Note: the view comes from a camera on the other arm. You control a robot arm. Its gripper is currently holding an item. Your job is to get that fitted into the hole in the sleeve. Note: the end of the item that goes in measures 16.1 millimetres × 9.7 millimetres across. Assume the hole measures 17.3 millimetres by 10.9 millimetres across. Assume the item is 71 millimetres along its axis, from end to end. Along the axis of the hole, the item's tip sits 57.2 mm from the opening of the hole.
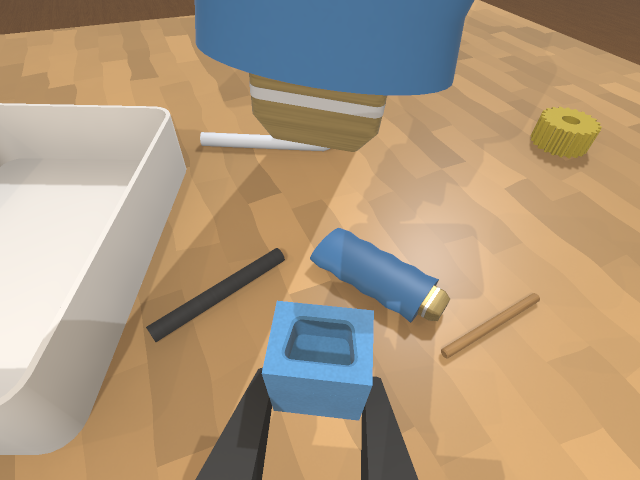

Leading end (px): x=318, y=129
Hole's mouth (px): x=321, y=340
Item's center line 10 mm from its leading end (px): x=323, y=57
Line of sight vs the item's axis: 54°
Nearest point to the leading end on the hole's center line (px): x=327, y=155

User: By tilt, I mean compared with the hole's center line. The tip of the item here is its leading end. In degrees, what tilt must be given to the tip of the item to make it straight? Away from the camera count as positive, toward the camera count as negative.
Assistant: -2°

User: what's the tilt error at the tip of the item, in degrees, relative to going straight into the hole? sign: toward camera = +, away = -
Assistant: -2°

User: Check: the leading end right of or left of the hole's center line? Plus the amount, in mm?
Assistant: Left, 1.3 mm

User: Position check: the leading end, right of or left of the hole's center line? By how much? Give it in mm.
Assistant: Left, 1.3 mm

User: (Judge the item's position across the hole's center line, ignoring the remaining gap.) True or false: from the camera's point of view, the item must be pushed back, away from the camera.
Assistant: False

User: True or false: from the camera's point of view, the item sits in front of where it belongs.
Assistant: False

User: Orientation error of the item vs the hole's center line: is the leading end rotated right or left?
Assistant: Left

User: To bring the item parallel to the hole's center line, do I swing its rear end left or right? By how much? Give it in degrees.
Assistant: Left, 3°

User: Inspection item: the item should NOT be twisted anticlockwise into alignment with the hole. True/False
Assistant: False
